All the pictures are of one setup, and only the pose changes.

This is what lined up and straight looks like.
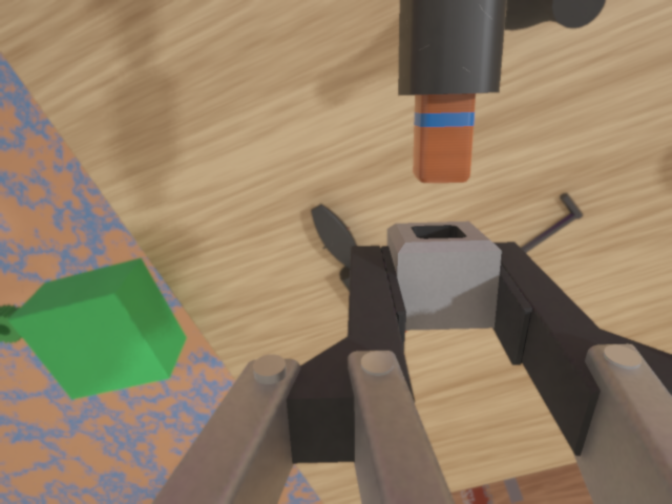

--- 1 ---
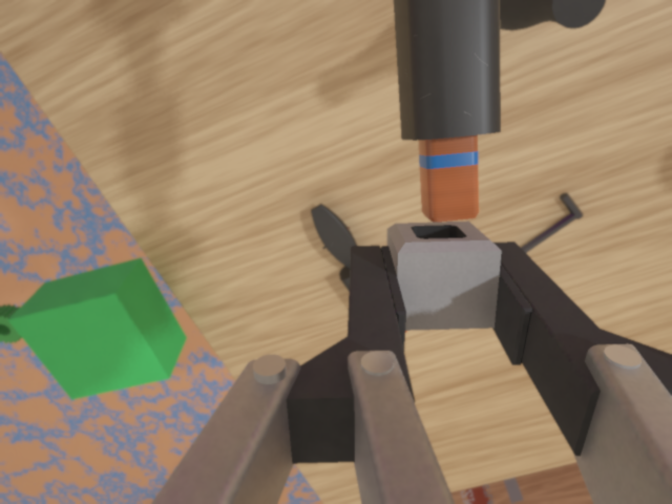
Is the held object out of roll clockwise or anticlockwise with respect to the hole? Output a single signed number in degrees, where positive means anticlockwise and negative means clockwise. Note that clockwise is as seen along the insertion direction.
1.1
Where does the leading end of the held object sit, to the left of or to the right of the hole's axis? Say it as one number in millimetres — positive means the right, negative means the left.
2.2
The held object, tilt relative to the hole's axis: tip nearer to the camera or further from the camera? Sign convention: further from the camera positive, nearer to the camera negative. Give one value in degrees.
-3.1

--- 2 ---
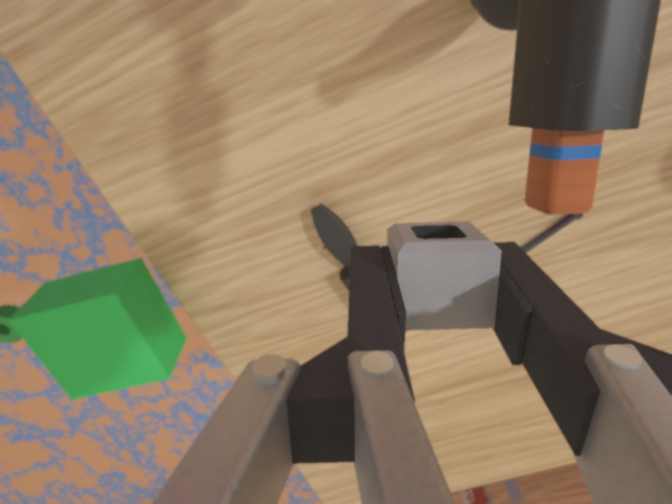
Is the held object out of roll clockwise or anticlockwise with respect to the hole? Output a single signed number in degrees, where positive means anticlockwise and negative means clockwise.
6.9
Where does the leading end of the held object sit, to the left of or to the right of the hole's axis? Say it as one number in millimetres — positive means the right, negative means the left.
23.1
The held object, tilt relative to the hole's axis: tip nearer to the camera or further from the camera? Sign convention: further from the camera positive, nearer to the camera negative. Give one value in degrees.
0.0

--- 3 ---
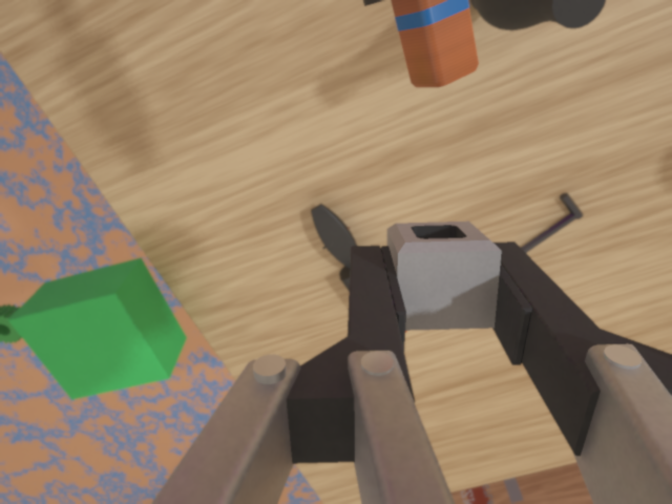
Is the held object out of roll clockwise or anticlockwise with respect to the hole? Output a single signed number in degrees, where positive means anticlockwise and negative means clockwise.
24.5
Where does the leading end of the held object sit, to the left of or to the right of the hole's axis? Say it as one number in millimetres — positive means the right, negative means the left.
0.0
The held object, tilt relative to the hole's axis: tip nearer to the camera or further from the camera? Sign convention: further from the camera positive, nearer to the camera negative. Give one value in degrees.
14.4

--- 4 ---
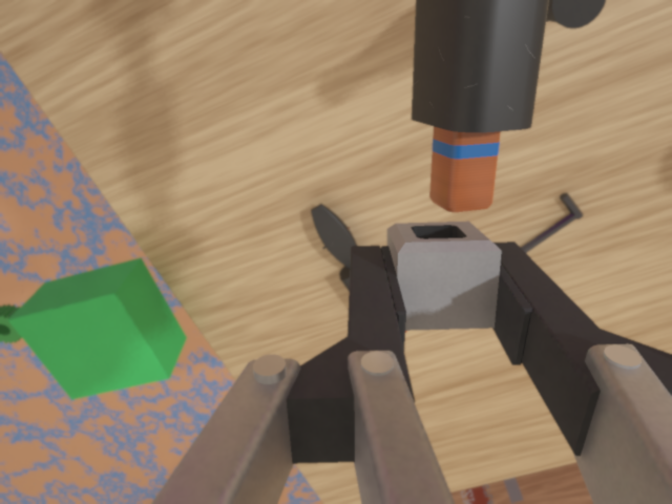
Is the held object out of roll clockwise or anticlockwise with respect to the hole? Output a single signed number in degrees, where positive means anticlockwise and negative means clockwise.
14.9
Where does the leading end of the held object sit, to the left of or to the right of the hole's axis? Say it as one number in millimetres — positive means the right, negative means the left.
4.2
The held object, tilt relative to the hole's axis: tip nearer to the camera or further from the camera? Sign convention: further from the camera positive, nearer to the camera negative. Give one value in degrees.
4.5

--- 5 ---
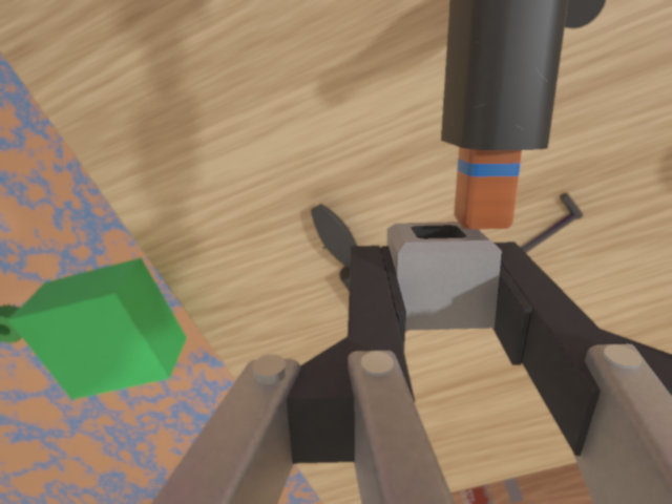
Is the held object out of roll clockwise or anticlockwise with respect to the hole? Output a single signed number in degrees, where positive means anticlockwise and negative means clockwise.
1.0
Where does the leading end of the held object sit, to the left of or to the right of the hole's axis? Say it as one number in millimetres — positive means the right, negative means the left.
8.9

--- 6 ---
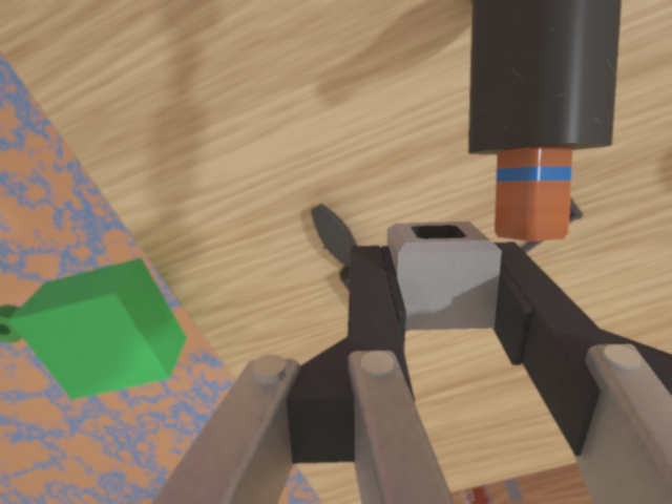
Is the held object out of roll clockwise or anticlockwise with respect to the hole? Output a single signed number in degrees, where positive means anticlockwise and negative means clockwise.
23.0
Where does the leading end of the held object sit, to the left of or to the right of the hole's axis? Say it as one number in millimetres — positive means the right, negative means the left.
17.8
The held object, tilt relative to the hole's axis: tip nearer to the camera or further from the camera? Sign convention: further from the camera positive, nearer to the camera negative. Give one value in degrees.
-10.6

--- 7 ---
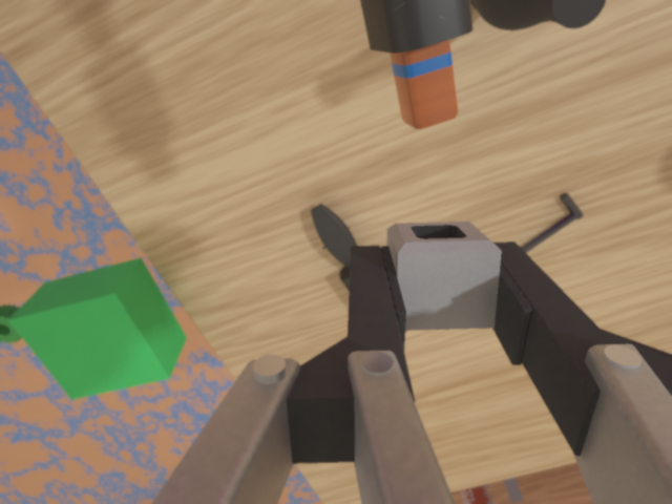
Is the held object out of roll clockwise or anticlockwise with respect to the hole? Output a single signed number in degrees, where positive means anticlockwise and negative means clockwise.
10.2
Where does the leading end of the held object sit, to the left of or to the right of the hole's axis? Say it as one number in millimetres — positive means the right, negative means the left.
-2.6
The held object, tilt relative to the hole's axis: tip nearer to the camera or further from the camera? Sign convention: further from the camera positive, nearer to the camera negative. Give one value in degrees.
13.1
